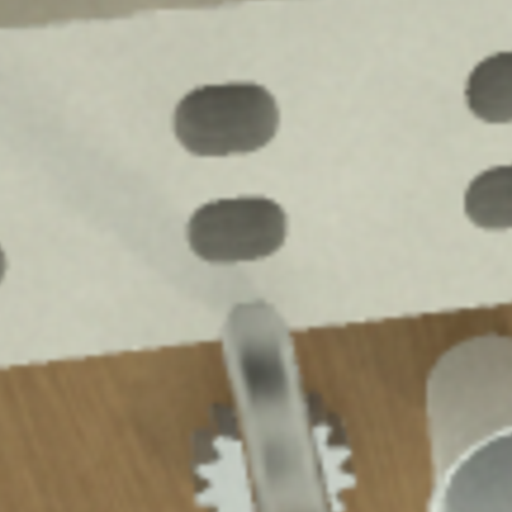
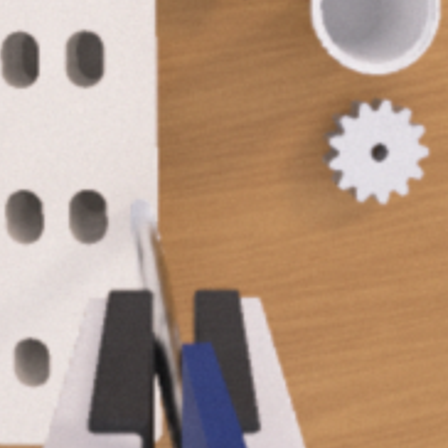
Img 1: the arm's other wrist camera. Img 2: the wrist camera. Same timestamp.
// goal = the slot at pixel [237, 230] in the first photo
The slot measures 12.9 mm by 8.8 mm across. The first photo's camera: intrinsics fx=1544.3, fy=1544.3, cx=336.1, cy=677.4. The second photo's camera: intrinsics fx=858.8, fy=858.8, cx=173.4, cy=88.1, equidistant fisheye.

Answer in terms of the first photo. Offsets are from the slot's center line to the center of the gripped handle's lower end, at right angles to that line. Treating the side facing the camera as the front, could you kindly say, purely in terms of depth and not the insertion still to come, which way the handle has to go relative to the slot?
Toward the front
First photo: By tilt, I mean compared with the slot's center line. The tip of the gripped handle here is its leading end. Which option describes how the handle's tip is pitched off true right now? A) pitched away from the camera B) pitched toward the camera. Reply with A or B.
B
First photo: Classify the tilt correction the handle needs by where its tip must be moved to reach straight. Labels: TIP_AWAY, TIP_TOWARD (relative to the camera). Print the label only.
TIP_AWAY
